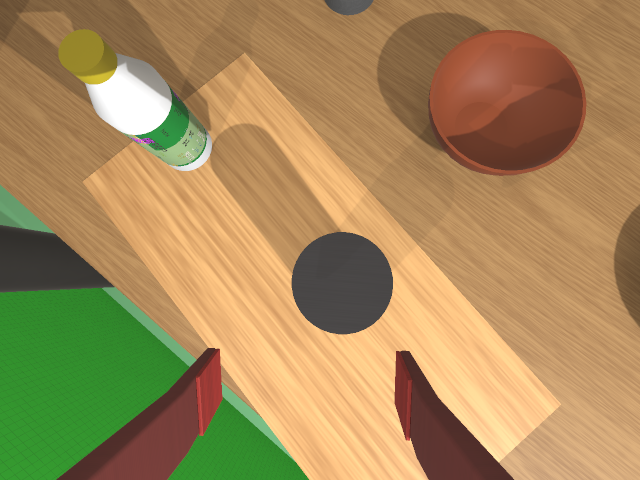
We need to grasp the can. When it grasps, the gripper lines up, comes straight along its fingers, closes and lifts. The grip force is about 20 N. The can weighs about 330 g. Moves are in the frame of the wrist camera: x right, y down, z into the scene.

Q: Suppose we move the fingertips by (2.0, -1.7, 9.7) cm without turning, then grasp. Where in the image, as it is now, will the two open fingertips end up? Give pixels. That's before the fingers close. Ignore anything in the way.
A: (289, 294) and (389, 295)

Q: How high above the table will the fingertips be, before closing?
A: 9.5 cm

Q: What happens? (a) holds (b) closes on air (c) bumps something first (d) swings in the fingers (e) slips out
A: a
